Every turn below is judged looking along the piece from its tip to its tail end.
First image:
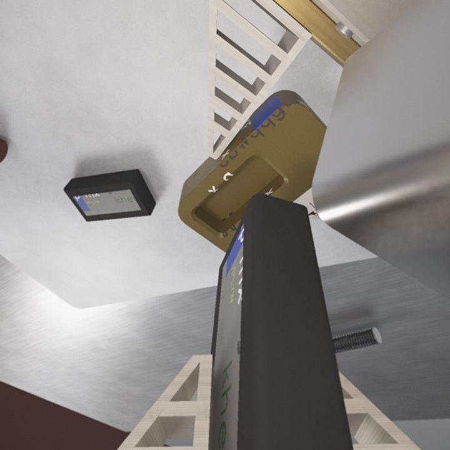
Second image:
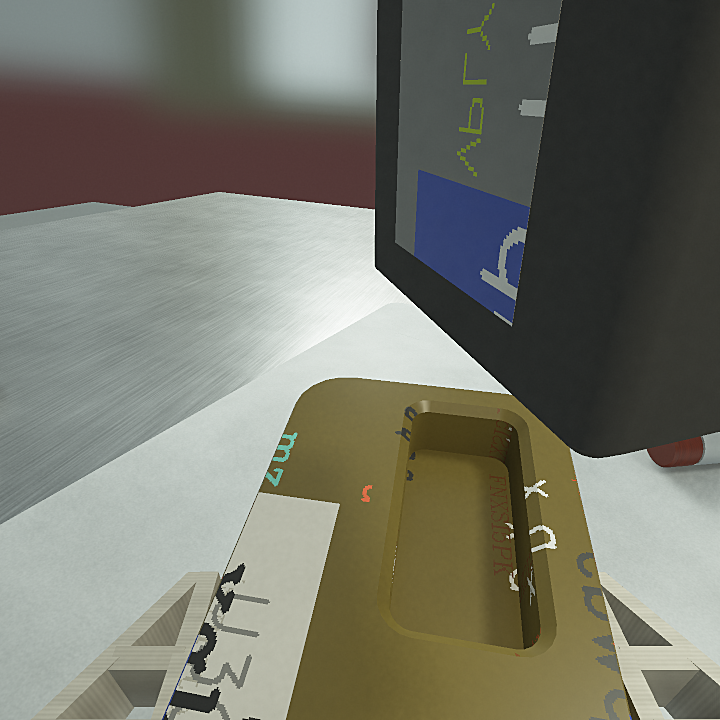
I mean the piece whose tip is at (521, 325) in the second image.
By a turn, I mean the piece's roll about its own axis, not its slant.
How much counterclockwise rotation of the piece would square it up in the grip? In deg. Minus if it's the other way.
-18.1

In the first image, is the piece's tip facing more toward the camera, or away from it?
away
